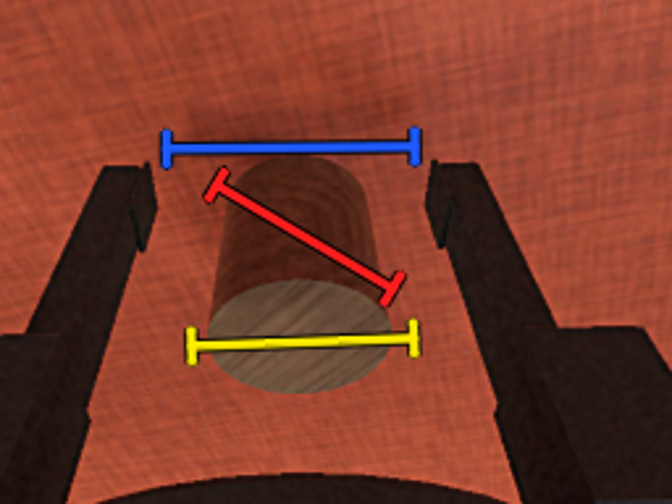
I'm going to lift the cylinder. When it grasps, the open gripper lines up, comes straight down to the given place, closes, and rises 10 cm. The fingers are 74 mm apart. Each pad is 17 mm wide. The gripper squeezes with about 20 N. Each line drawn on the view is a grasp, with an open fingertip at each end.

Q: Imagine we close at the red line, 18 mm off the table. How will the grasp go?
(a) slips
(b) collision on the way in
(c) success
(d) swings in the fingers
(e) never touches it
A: c
